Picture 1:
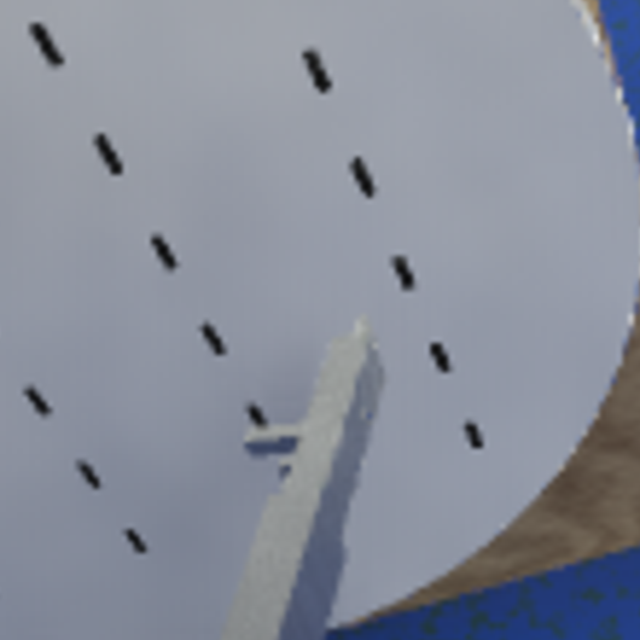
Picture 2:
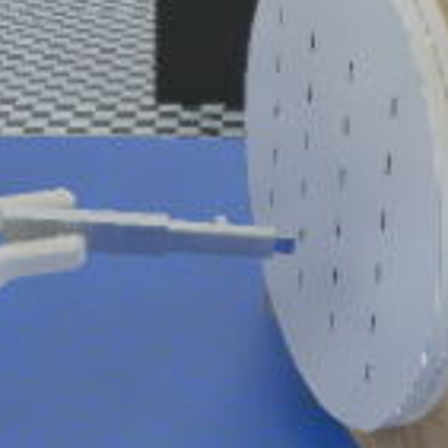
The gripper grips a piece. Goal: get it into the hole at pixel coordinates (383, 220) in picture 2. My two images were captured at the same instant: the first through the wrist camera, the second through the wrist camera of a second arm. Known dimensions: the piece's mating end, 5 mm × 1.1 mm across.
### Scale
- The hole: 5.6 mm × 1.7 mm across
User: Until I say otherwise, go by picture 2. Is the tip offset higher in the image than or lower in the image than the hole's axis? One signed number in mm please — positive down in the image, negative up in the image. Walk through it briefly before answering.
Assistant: Tip at (294, 245), hole at (383, 220)
Gap along the axis ≈ 21.8 mm
Pushed straight in, it lands at (376, 235)
Its miss has a component of 13.7 px down in the image
Scale that way ≈ 4.03 px/mm
Offset = 13.7 / 4.03 = 3.4 mm
Answer: 3.4
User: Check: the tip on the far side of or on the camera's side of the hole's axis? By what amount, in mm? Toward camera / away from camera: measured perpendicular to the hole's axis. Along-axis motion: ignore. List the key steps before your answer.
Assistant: Picture 2: tip at (294, 245), hole at (383, 220)
Picture 1: tip at (368, 330), hole at (363, 177)
Let g be the gap along the axis, d the offset away from picture 2's camera, and s the offset downward in picture 2
s ≈ 3.4 mm
In picture 2 it looks 22.0 mm out along the axis: 0.92 g + 0.4 d = 22.0
In picture 1 it looks -1.4 mm across the axis (right is positive): -0.73 d + 0.68 s = -1.4
Solving: g = 21.7 mm, d = 5.1 mm
Answer: 5.1 mm to the far side
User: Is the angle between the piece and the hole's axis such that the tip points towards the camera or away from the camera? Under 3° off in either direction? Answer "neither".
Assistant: towards
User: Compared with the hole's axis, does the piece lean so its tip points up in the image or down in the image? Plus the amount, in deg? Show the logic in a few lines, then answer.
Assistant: Tip at (294, 245)
50 mm back along its center line: (87, 231)
If it were straight, that would be at (91, 272)
The difference has a component of 41.3 px up in the image
At about 4.25 px/mm, that's 41.3 / 4.25 = 9.7 mm
Its tail end leans asin(9.7 / 50) = 11° that way, so its tip points down in the image
Answer: 11° down
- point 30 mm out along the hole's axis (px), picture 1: (381, 332)
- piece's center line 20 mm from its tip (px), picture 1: (332, 448)
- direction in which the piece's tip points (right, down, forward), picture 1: [0.25, -0.69, 0.68]
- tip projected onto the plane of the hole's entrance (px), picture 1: (356, 221)
